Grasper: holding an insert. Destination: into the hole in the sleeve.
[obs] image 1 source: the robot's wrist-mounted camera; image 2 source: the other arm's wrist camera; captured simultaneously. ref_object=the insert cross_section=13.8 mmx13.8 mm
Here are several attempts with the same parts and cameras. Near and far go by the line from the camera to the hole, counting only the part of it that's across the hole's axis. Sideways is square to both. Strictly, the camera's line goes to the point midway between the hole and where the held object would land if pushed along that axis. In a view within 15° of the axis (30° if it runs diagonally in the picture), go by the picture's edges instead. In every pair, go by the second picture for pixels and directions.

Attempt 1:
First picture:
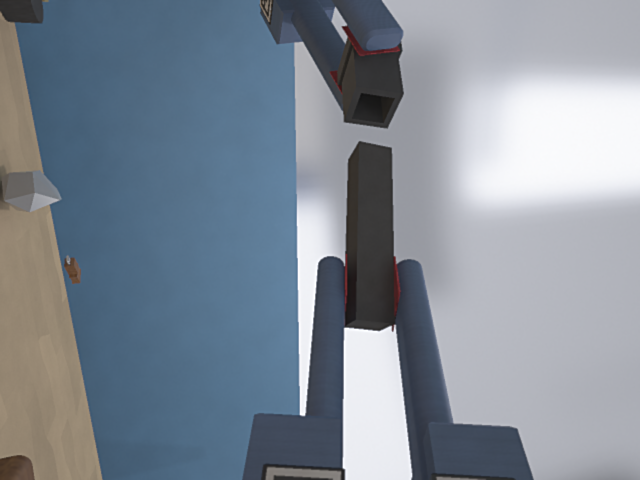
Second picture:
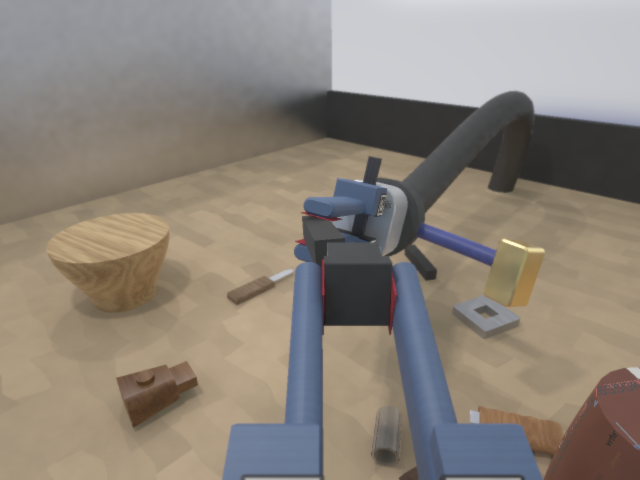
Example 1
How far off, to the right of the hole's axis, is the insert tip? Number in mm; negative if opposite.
-7.9
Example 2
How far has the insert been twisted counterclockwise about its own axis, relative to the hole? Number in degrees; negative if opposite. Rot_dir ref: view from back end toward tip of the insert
-4
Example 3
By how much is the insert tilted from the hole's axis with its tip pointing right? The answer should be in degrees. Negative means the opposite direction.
7
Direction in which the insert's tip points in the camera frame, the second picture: [0.12, 0.21, -0.97]

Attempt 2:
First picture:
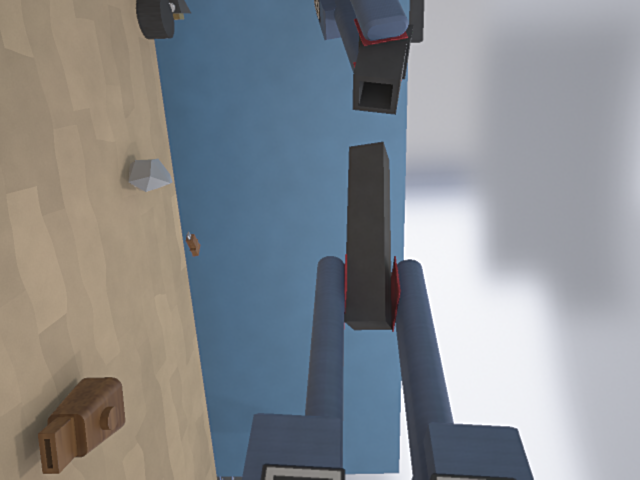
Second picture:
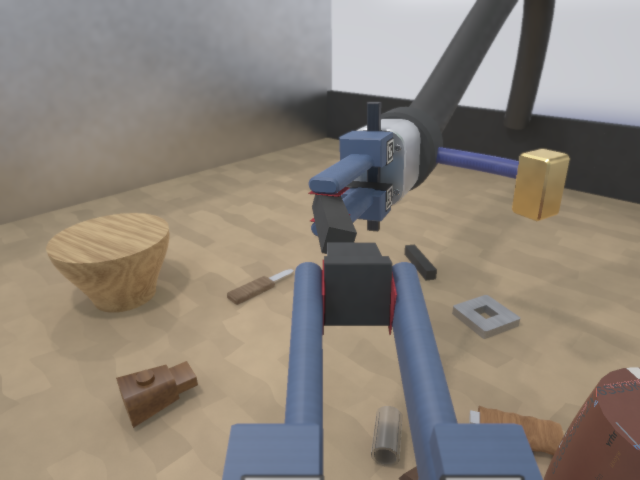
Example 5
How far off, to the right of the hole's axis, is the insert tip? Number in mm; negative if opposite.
-3.1
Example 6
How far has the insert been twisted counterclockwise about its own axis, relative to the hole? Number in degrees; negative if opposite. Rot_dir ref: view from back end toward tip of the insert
14
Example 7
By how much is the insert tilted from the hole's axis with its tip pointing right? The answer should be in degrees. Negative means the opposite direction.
3
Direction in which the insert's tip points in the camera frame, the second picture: [0.08, 0.39, -0.92]

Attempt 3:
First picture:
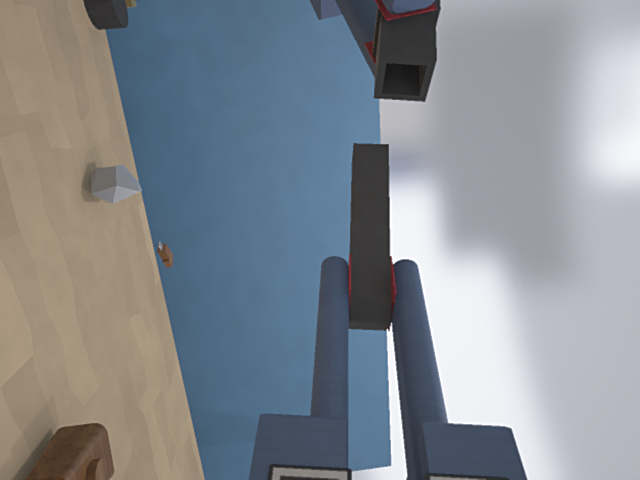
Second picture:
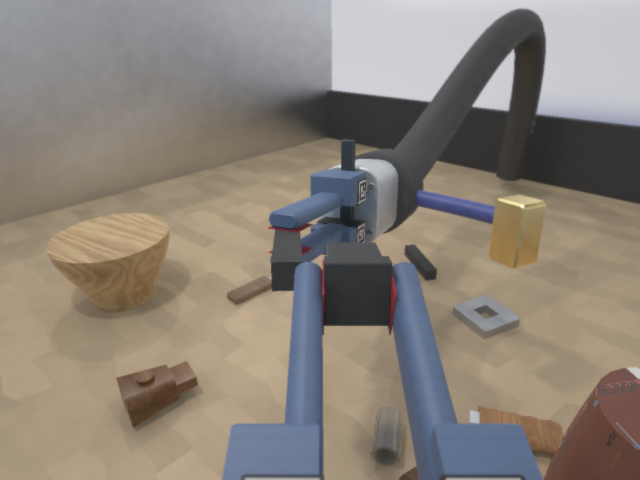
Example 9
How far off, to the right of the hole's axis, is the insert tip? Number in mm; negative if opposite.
-27.2
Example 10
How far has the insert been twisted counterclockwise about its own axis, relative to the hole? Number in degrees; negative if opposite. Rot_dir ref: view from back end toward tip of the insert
0
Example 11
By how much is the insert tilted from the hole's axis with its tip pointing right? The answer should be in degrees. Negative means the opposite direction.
4
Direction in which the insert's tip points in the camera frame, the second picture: [0.06, 0.29, -0.95]

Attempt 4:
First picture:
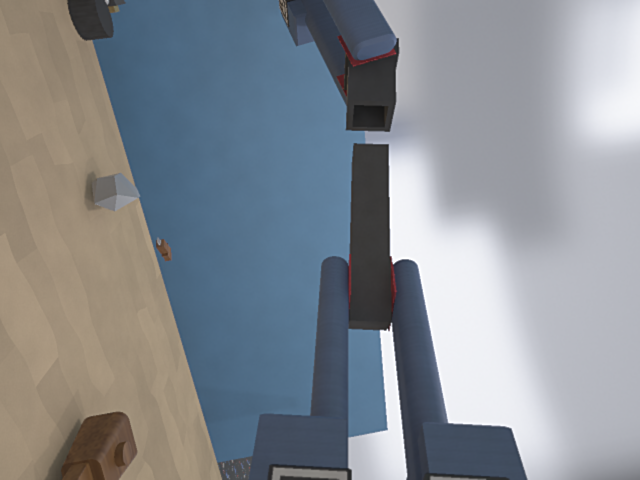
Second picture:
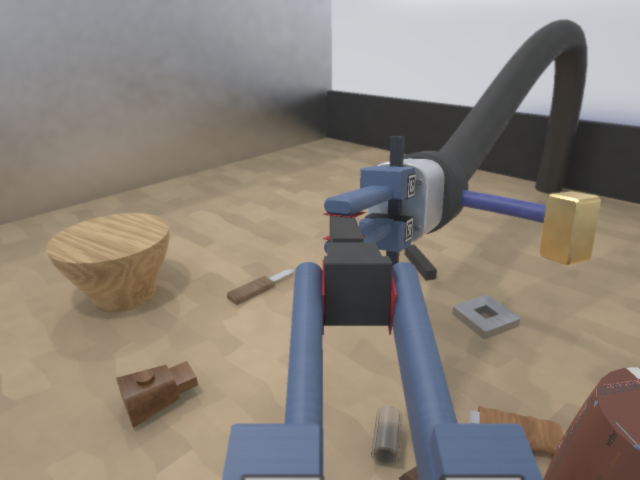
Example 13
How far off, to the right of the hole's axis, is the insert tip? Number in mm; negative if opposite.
0.0
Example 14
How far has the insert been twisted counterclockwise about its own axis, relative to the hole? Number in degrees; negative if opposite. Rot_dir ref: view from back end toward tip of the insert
0
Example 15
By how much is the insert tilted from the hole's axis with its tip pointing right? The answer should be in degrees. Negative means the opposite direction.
0
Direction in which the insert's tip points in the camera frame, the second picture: [0.00, 0.24, -0.97]

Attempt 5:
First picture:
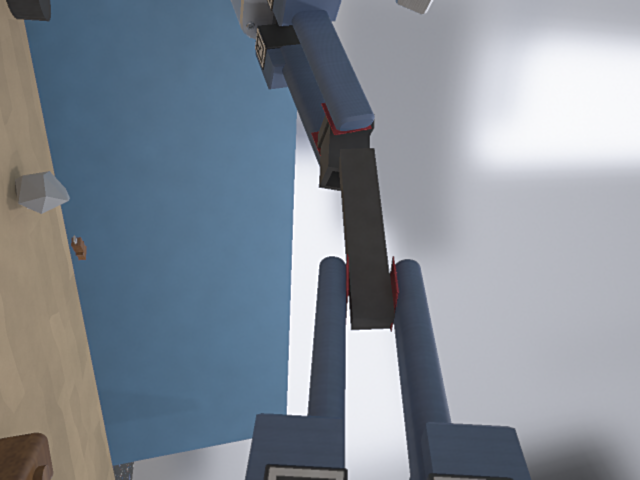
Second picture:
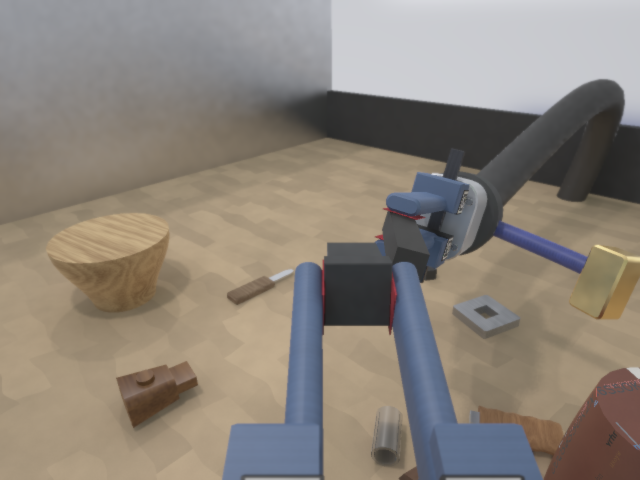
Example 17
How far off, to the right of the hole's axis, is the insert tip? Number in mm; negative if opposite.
21.9
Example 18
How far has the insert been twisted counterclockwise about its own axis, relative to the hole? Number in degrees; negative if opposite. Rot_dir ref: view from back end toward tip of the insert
14
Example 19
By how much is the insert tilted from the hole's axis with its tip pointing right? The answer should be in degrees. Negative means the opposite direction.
-7
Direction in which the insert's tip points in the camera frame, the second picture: [-0.10, 0.31, -0.95]
